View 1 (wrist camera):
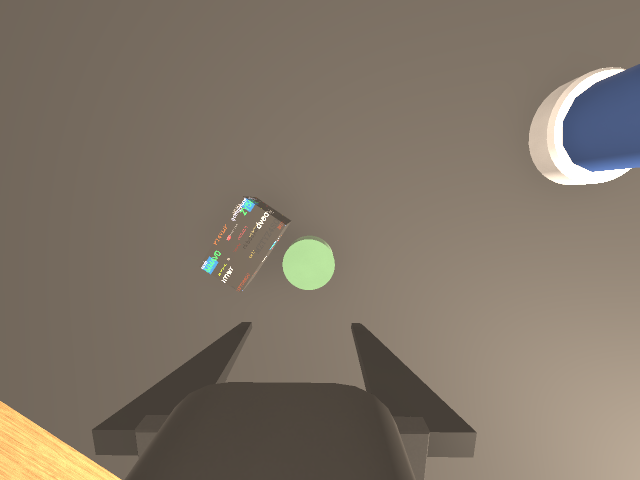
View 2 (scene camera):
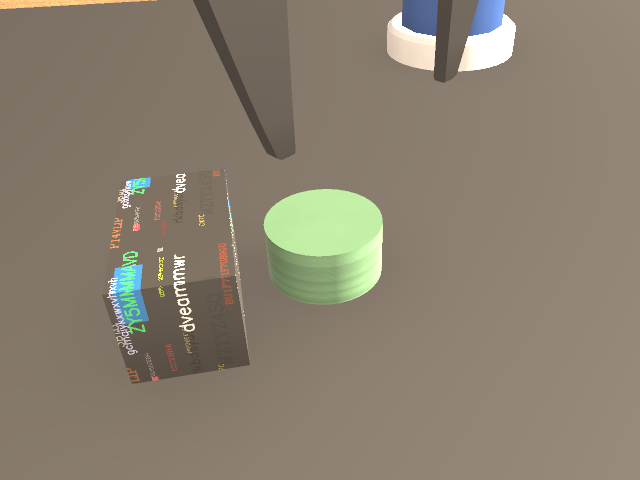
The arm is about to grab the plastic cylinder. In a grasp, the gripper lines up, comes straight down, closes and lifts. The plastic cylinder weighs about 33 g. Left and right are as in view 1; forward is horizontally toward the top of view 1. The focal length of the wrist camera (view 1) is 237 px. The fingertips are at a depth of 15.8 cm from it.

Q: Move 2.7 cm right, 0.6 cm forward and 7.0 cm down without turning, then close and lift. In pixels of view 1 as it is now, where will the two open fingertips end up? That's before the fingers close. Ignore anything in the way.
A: (300, 280) and (369, 281)

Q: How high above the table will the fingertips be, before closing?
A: 0.6 cm

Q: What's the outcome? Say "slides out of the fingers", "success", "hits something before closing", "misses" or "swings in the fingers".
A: hits something before closing
